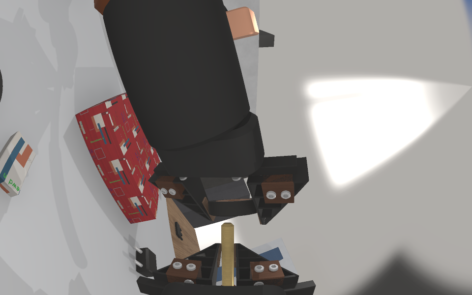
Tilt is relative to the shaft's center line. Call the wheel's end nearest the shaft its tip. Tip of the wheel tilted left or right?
Right
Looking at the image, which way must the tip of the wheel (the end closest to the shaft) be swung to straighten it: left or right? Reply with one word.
left
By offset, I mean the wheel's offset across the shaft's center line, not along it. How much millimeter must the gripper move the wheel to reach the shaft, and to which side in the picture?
5.2 mm to the left
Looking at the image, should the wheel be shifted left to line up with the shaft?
Yes
